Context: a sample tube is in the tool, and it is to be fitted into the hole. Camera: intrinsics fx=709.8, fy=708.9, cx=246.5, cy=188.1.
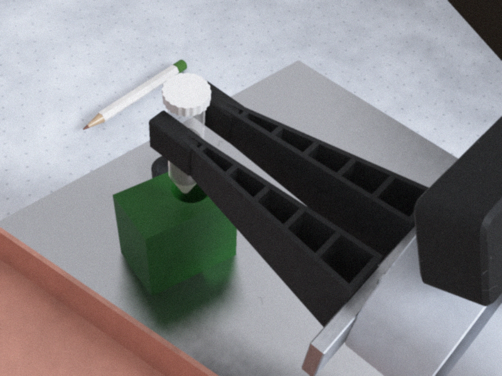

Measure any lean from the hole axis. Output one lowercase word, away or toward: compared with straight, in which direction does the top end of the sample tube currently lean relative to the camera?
toward
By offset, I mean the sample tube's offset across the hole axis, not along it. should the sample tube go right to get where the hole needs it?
yes
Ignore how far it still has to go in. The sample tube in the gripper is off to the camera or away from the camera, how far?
To the camera, 7.4 mm.
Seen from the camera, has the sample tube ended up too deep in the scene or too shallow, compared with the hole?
Too shallow
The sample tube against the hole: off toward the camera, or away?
toward the camera
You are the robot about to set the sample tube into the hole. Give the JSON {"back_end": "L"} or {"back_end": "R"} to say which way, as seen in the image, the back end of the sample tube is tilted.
{"back_end": "R"}
